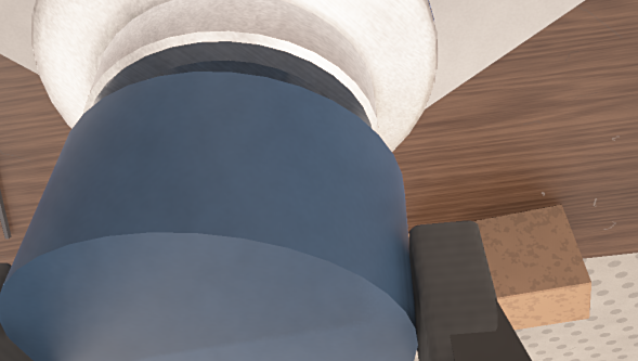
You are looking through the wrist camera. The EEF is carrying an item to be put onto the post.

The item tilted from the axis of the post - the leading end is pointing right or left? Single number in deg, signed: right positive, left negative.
3
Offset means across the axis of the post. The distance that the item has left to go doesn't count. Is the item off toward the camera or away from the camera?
away from the camera
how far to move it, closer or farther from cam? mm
closer, 4 mm
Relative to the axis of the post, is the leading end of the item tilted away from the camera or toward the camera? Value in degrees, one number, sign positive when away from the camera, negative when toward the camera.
-1
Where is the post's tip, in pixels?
[233, 154]
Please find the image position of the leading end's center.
[235, 197]
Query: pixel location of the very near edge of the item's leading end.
[247, 72]
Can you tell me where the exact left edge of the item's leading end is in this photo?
[64, 177]
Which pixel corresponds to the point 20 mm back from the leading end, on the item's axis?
[216, 319]
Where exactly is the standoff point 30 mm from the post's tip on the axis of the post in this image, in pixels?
[217, 338]
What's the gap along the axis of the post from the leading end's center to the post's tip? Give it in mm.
6 mm
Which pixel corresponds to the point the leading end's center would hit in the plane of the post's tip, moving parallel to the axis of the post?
[238, 169]
